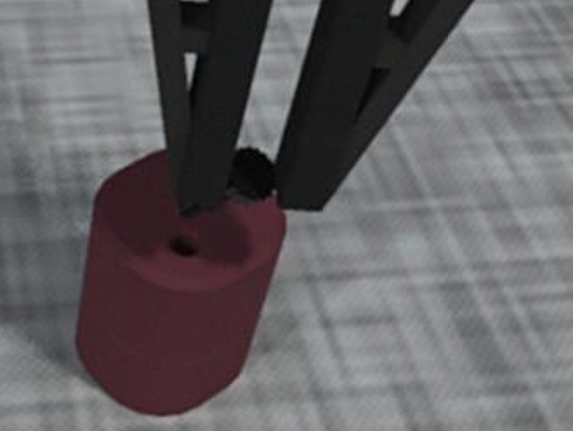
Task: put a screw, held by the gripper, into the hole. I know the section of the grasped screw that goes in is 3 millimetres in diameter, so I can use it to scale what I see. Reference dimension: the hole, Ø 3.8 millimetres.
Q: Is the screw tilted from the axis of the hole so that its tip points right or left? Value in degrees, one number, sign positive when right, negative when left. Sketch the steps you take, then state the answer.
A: Tip at [186, 207]
10 mm back along its center line: [224, 188]
If it were straight, that would be at [197, 156]
The difference has a component of 33.2 px right
At about 7.89 px/mm, that's 33.2 / 7.89 = 4.2 mm
Its tail end leans asin(4.2 / 10) = 25° that way, so its tip points left
=> -25
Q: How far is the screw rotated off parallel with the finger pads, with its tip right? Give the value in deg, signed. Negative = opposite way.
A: -20
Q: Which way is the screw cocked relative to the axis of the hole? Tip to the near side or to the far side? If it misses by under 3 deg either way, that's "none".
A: Far side
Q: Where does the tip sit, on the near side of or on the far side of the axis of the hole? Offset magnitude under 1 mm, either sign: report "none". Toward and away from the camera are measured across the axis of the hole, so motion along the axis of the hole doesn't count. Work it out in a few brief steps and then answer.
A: Tip at [186, 207], hole at [186, 242]
Gap along the axis ≈ 3.5 mm
Pushed straight in, it lands at [182, 224]
Its miss has a component of 17.0 px to the far side
Scale that way ≈ 5.54 px/mm
Offset = 17.0 / 5.54 = 3.1 mm
=> Far side
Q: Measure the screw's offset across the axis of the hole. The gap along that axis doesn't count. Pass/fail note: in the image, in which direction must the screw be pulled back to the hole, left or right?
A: Right
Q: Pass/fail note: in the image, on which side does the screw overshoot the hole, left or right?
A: Left
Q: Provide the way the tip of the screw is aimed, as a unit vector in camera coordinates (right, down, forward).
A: [-0.37, 0.33, 0.87]
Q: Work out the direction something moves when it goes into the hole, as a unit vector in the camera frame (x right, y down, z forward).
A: [-0.05, 0.72, 0.69]
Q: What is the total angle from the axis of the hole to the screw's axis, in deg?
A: 31
